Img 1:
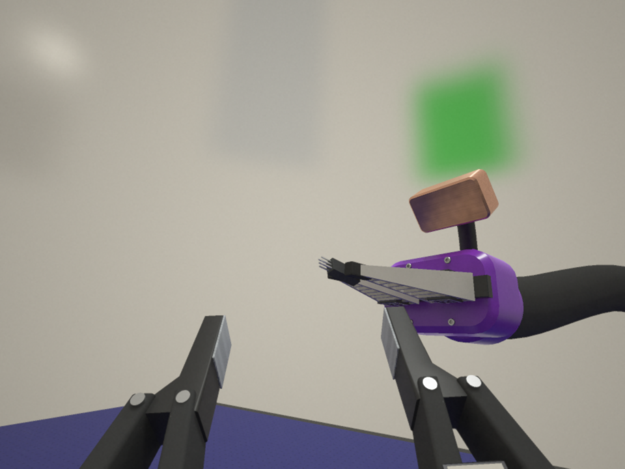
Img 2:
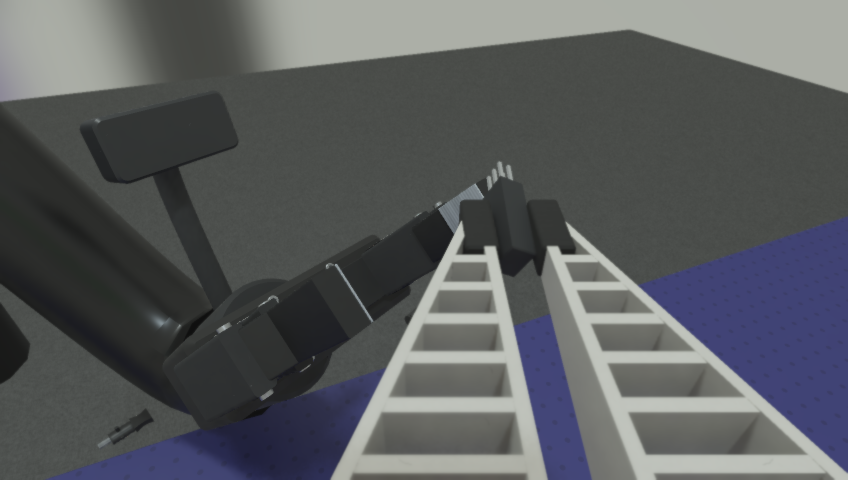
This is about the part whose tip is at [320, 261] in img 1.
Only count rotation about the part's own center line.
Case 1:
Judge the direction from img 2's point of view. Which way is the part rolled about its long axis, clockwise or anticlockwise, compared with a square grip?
clockwise
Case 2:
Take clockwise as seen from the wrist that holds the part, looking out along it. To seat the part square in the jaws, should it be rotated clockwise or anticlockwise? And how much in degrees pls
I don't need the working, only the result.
anticlockwise, 25°
